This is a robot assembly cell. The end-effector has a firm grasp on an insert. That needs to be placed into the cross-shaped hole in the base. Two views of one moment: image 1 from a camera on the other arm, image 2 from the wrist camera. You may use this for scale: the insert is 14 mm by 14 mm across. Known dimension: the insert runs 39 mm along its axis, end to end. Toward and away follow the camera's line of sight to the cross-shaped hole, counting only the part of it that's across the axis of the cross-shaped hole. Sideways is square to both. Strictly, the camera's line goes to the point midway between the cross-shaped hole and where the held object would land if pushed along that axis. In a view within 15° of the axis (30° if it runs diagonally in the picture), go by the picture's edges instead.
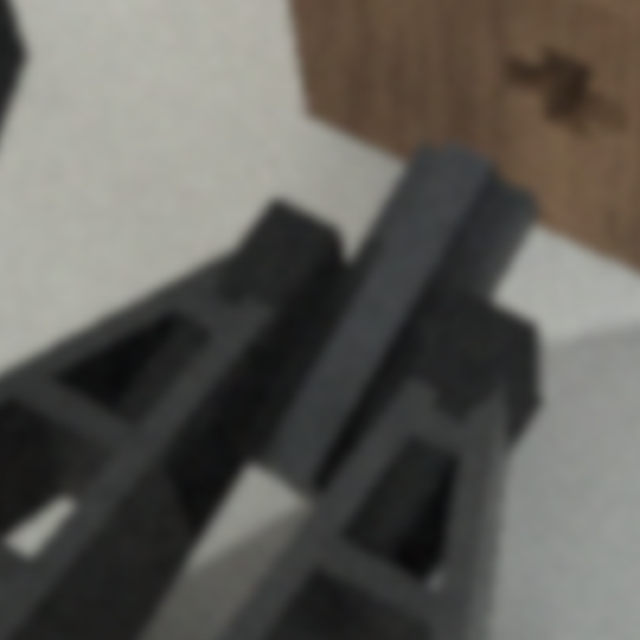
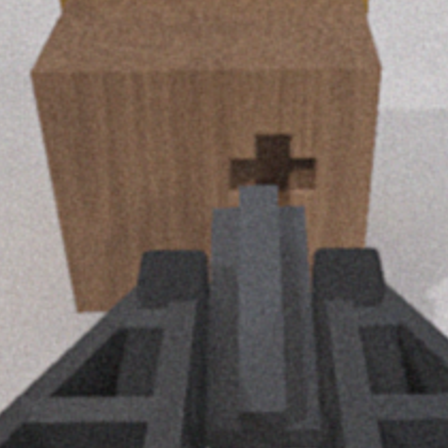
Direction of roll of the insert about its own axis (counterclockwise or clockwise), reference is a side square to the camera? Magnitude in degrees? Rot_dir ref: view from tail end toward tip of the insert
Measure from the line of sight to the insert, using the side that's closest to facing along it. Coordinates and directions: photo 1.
counterclockwise, 19°

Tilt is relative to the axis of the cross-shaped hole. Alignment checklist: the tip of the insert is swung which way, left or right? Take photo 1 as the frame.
left

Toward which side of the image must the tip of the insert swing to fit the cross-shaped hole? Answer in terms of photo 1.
Right

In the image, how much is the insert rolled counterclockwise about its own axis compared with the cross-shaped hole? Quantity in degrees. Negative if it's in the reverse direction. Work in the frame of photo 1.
0

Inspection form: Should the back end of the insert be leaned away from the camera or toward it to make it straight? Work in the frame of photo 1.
The back end should be leaned 11° toward the camera.

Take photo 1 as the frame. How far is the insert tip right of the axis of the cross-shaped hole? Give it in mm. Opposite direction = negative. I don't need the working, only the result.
-2.4

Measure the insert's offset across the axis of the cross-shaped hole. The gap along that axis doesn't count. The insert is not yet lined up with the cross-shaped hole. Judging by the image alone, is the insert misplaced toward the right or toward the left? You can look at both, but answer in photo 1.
Toward the left
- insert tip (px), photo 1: (481, 176)
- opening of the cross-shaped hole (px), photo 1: (563, 97)
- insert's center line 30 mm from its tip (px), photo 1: (342, 416)
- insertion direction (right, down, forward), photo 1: [0.45, -0.68, 0.58]
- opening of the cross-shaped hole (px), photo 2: (272, 176)
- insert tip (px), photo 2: (258, 219)
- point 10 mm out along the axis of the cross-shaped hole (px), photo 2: (274, 208)
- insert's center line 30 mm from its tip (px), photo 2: (261, 382)
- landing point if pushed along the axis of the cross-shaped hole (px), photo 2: (258, 175)
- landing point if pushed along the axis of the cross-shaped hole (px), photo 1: (544, 86)
